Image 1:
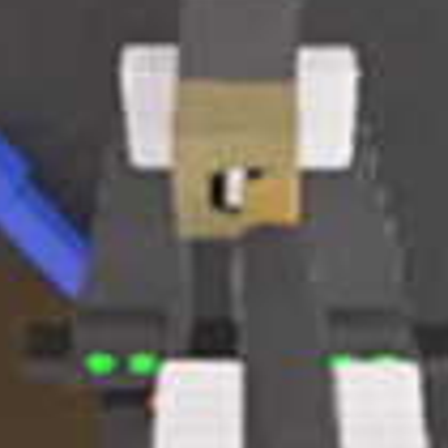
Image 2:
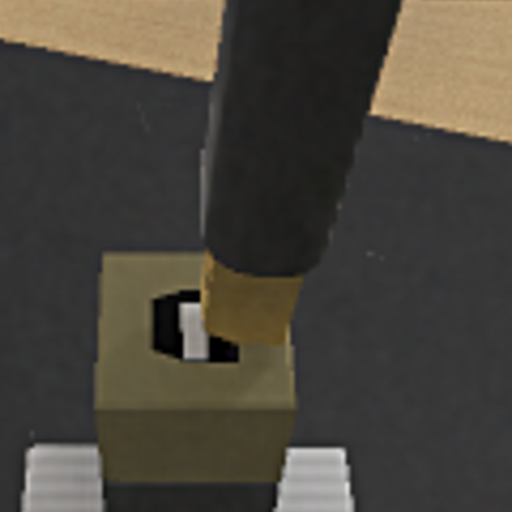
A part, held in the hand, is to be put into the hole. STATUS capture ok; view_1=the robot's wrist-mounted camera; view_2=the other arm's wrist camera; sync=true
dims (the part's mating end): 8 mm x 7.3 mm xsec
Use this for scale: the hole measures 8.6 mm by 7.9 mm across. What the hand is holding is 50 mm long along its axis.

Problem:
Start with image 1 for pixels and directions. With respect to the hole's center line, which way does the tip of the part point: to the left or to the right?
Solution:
left

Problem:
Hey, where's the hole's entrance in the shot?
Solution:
(236, 191)

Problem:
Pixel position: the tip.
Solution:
(265, 198)

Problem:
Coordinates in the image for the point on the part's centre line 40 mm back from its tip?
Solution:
(290, 430)

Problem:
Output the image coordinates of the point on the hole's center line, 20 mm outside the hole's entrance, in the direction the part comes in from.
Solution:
(233, 294)

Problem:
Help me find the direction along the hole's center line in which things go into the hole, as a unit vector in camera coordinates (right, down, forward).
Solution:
[-0.01, -0.76, 0.64]

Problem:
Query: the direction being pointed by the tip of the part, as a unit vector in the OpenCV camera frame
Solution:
[-0.08, -0.76, 0.64]

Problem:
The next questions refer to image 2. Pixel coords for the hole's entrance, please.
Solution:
(194, 324)

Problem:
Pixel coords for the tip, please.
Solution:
(240, 310)

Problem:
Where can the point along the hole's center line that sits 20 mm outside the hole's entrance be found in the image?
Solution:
(202, 157)

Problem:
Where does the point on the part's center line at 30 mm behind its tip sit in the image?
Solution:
(304, 16)

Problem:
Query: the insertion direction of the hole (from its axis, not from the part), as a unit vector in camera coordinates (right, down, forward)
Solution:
[-0.01, 0.54, 0.84]

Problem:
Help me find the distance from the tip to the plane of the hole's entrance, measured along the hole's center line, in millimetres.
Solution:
2 mm

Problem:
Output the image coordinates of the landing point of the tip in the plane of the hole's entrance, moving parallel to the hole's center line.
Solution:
(239, 322)

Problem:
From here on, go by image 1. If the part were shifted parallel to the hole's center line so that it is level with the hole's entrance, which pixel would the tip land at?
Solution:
(265, 190)
